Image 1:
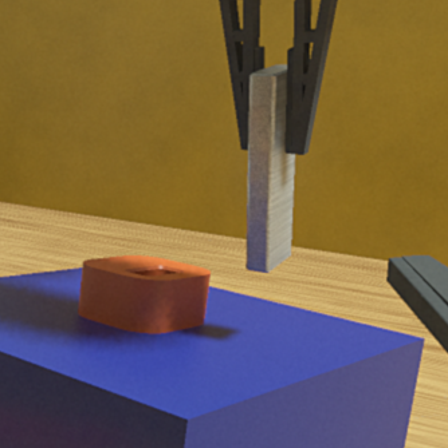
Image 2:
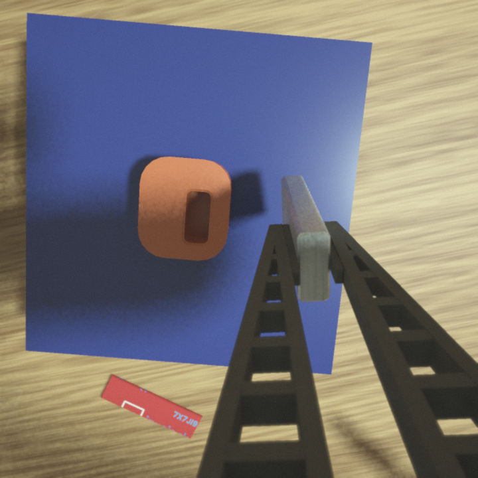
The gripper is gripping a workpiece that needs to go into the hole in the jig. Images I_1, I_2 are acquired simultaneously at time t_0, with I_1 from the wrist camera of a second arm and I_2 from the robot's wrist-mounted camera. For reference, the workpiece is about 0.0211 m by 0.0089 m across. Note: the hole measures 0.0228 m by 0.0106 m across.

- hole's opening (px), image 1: (154, 270)
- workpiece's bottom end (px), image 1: (268, 262)
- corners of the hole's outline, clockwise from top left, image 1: (124, 270), (161, 265), (184, 271), (147, 276)
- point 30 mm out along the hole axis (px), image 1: (164, 190)
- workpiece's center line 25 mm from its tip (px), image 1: (270, 193)
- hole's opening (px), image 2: (197, 217)
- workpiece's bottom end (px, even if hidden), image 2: (292, 200)
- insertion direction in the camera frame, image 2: [0.00, -0.16, 0.99]
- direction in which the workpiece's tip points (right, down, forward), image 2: [0.02, -0.37, 0.93]
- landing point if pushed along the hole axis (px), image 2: (289, 198)
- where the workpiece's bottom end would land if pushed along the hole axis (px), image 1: (264, 289)

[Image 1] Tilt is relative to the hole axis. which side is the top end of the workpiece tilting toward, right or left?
left

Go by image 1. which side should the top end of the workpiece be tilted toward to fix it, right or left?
right

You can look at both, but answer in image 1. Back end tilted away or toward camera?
toward

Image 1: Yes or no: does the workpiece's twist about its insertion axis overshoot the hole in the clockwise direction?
No

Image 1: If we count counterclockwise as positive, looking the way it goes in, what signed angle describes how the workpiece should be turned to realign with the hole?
-8°

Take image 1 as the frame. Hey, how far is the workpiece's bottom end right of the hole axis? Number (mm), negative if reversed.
39.7

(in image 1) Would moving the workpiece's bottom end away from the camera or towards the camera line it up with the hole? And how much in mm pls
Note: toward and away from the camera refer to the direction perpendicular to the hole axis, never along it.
11.3 mm away

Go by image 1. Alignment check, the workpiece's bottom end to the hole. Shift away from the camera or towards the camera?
away
